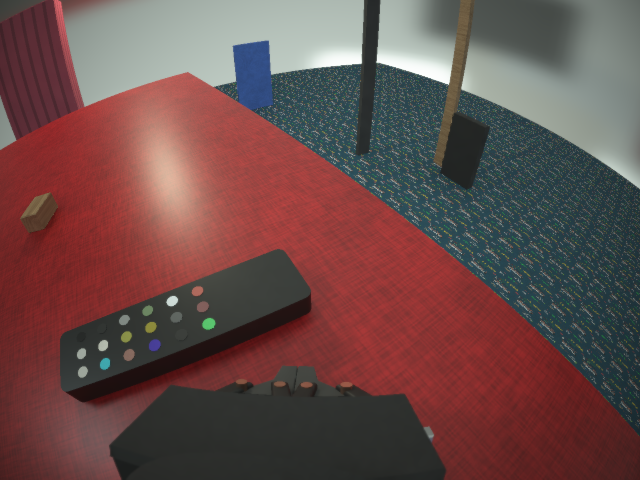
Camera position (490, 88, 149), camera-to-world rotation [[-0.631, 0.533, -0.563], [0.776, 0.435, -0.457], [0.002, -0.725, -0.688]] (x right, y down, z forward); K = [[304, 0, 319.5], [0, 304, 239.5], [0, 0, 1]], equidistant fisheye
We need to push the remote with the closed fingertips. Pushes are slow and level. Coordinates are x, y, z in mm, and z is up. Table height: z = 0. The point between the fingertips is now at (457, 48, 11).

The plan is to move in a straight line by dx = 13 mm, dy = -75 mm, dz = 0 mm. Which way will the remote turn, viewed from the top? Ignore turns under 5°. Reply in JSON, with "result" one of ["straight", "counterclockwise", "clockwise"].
{"result": "counterclockwise"}
